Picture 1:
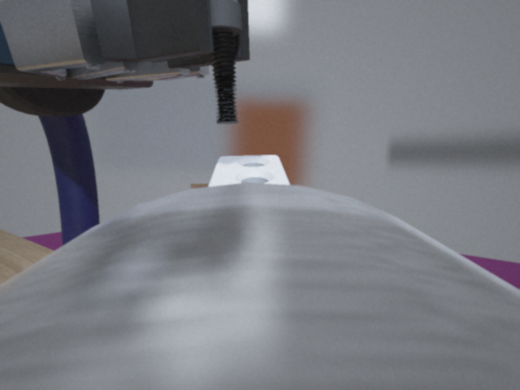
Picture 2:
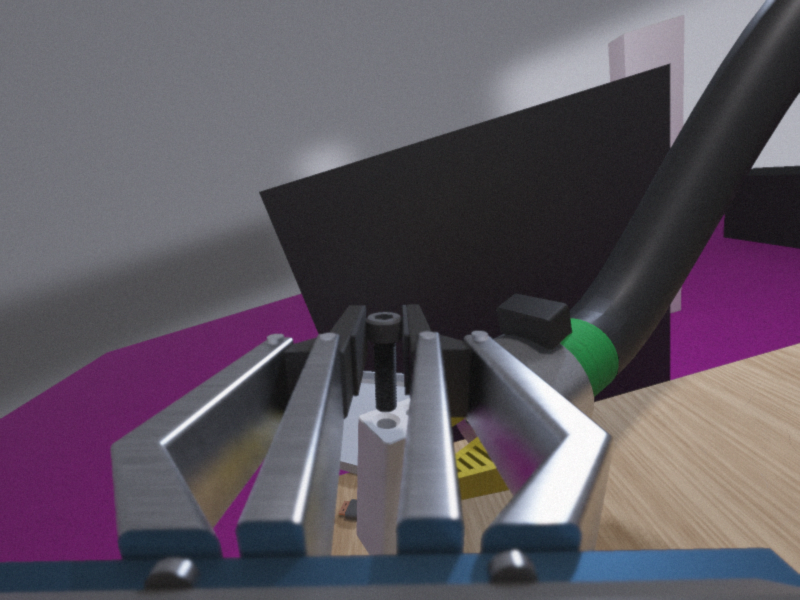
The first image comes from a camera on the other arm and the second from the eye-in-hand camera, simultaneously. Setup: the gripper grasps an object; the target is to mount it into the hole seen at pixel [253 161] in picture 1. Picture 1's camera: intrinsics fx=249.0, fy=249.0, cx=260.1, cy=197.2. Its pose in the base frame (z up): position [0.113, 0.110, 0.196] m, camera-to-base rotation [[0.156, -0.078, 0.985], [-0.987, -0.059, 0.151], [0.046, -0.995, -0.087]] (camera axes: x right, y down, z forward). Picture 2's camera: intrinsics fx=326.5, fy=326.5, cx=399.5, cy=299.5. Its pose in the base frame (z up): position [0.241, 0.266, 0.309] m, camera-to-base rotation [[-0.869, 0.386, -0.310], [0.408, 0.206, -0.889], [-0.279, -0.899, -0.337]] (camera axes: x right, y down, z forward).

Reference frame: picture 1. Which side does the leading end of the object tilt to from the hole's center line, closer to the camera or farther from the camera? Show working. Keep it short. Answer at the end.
If it were straight, the object would be seen about 82° from end-on
It's seen about 86° from end-on
Its tail end leans 86 - 82 = 4° farther from the camera, so its leading end points closer to the camera
Answer: Closer
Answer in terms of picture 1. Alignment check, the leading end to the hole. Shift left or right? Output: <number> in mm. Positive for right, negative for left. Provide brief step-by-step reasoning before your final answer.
Leading end at [227, 123], hole at [253, 161]
Gap along the axis ≈ 15.3 mm
Pushed straight in, it lands at [229, 157]
Its miss has a component of 23.4 px left
Scale that way ≈ 2.25 px/mm
Offset = 23.4 / 2.25 = 10.4 mm
Answer: 10.4
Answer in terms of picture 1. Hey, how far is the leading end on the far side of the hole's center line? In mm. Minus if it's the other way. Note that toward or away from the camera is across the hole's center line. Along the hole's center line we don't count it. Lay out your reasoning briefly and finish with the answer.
Picture 1: leading end at [227, 123], hole at [253, 161]
Picture 2: leading end at [386, 406], hole at [386, 420]
Let g be the gap along the axis, d the offset away from picture 1's camera, and s the offset to the right in picture 1
s ≈ -10.4 mm
In picture 1 it looks 16.9 mm out along the axis: 0.96 g + 0.29 d + 0.01 s = 16.9
In picture 2 it looks -0.3 mm across the axis (right is positive): -0.8 d - 0.6 s = -0.3
Solving: g = 15.2 mm, d = 8.2 mm
Answer: 8.2
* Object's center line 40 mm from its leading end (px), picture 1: [220, 11]
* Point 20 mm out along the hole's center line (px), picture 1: [252, 113]
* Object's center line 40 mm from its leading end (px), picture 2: [384, 322]
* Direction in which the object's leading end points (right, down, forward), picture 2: [0.01, 0.97, 0.25]
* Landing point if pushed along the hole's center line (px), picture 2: [385, 436]
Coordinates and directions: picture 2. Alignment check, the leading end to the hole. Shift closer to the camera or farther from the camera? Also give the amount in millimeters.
Farther, 13.3 mm
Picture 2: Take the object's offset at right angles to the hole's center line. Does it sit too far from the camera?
No.
